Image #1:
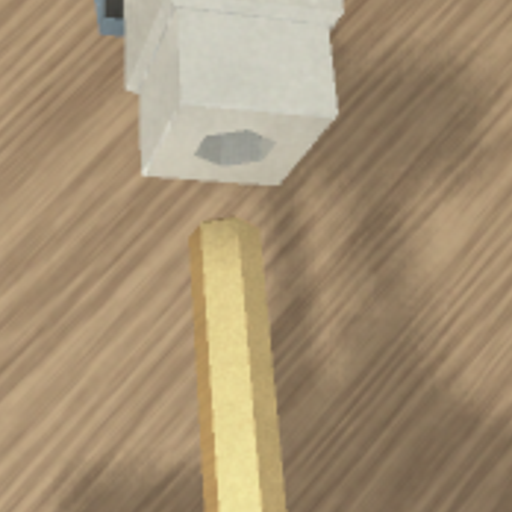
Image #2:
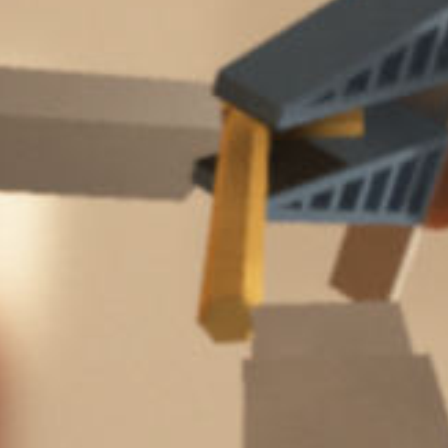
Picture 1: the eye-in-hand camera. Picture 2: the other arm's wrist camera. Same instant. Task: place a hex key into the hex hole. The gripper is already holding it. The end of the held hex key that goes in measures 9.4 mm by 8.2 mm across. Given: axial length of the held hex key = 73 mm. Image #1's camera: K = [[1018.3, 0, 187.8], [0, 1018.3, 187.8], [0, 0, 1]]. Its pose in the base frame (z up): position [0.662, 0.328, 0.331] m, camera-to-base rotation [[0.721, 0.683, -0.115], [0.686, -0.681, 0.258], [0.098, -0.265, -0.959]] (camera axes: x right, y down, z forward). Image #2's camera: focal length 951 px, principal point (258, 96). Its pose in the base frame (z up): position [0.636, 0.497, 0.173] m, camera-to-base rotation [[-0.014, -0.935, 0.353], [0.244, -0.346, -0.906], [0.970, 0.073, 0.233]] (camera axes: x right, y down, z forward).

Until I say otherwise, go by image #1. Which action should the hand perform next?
Swing the hex key's tail end 3 degrees away from the camera, pivoting on its tip. Roll it 4 degrees counterclockwise, as seen from its tail end. Shift the hex key 2.0 mm right and 13.2 mm towards the camera. Then slide it straight in.
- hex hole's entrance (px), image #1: (234, 148)
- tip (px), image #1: (223, 229)
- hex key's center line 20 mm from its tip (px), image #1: (235, 379)
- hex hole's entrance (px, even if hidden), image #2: (323, 356)
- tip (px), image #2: (228, 322)
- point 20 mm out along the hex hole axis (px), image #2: (311, 273)
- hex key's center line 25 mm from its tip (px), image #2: (236, 229)
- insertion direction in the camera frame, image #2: [0.04, 0.40, -0.92]
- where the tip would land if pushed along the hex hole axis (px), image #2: (229, 345)
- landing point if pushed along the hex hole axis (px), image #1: (221, 193)
